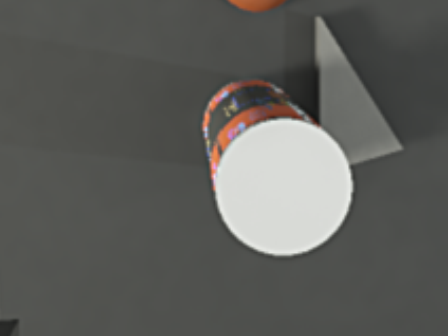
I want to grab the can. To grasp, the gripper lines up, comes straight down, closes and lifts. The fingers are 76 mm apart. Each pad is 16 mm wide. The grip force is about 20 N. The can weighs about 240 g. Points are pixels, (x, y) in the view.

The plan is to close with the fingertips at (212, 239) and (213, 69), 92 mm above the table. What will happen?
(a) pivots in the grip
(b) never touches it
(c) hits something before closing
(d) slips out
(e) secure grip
d
